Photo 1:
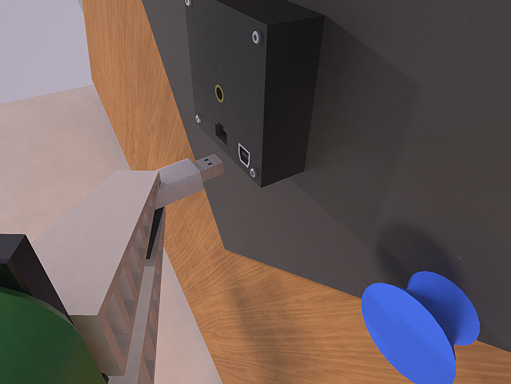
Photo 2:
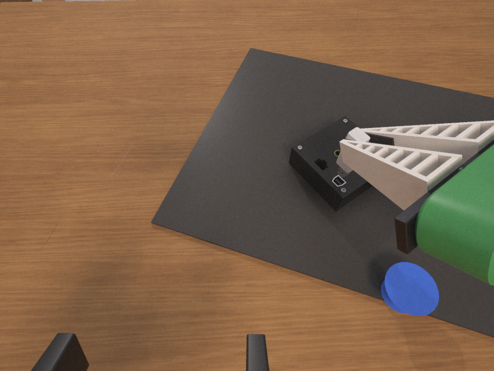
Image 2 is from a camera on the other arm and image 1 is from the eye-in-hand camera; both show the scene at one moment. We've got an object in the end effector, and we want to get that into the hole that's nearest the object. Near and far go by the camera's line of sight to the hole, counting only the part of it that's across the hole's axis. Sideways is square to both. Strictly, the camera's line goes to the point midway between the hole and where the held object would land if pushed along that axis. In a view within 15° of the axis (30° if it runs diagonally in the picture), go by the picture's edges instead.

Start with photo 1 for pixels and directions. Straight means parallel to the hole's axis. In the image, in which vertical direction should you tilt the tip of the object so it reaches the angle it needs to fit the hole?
Down
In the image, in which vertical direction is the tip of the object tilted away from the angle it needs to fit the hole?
Up
